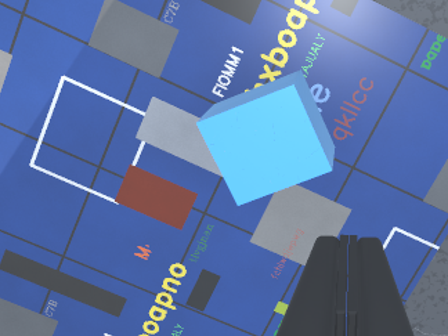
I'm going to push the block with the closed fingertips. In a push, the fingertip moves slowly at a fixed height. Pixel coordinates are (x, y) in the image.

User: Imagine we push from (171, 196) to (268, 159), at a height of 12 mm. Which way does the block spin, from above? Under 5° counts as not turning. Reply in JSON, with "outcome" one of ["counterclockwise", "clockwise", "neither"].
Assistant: {"outcome": "counterclockwise"}
